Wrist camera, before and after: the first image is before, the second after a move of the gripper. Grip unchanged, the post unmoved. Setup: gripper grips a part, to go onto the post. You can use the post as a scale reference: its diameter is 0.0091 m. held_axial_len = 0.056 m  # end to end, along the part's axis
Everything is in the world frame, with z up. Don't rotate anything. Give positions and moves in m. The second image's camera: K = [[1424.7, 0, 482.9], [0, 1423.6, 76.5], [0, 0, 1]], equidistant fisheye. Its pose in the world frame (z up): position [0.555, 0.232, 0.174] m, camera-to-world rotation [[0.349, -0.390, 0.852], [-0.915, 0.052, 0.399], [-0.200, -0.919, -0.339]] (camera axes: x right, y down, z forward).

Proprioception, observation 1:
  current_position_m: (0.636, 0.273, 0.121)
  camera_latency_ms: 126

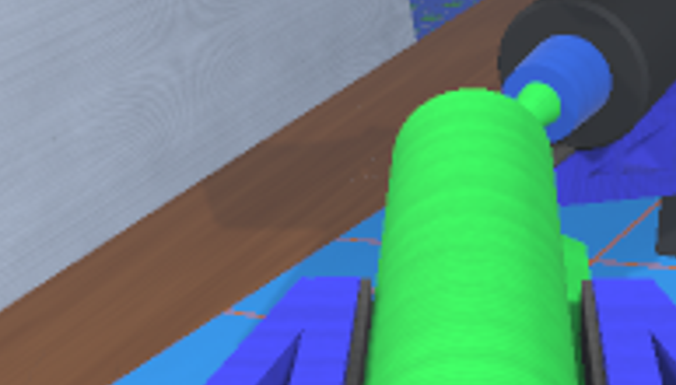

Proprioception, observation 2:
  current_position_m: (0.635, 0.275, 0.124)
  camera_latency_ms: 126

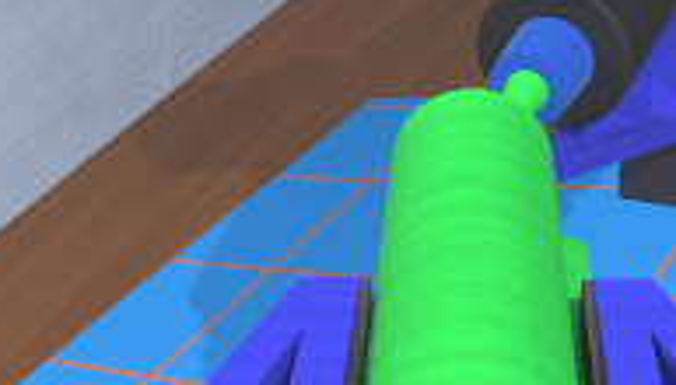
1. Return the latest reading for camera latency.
126 ms

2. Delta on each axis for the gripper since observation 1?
(-0.001, 0.002, 0.003)
